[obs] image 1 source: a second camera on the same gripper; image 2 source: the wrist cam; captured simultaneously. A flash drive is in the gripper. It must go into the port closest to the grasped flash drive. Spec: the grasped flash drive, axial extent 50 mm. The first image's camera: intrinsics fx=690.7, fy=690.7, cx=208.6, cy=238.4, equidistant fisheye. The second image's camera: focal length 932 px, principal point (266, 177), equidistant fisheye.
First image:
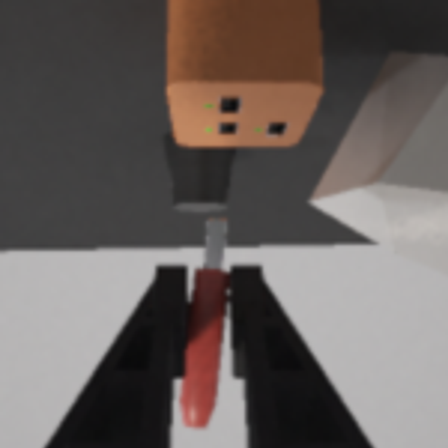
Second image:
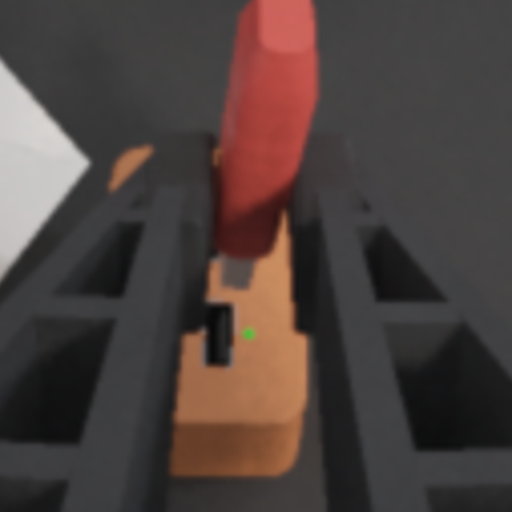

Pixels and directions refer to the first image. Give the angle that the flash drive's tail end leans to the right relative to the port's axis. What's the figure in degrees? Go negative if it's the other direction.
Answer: -6
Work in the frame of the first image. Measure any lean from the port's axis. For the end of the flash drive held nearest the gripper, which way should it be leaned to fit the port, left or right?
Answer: right
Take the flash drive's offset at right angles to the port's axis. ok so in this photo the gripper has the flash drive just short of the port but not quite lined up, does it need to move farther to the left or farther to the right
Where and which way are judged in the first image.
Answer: farther to the right
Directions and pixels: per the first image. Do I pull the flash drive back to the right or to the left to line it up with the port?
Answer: right
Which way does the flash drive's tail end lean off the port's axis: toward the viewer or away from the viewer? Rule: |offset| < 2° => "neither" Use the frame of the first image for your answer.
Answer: neither
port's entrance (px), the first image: (230, 105)
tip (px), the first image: (218, 222)
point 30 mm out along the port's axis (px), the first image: (230, 221)
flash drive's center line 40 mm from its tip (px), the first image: (199, 386)
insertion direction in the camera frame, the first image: [0.00, -0.99, 0.12]
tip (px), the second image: (235, 254)
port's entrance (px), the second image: (218, 334)
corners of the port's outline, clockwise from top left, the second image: (205, 302), (233, 303), (232, 366), (203, 365)
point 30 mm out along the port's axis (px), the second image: (214, 247)
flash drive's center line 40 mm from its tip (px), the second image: (272, 75)
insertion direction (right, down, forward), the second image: [-0.02, 0.58, 0.81]
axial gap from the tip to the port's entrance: 3.06 cm
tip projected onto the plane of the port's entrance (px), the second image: (236, 342)
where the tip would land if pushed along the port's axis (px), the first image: (217, 103)
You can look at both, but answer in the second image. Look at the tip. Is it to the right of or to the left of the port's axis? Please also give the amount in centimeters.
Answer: right, 0.31 cm
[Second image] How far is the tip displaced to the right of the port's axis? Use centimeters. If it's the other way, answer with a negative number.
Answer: 0.31
